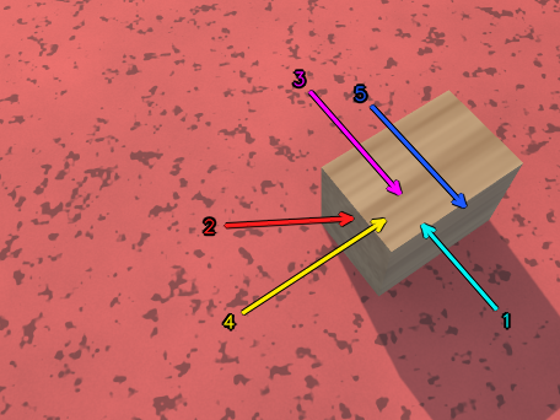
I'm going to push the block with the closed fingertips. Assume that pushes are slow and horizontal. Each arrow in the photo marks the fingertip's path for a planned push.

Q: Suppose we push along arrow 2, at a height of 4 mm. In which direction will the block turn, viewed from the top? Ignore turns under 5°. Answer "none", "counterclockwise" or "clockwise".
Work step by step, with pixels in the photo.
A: The push goes from [226, 225] to [351, 218].
In the photo, it goes mostly right.
The center of mass is at [412, 195]. Projected to the push's height, it's at [406, 215].
The push's line passes through the center of mass.
Pushing right, through the center of mass, slides it with almost no turn.
Answer: none
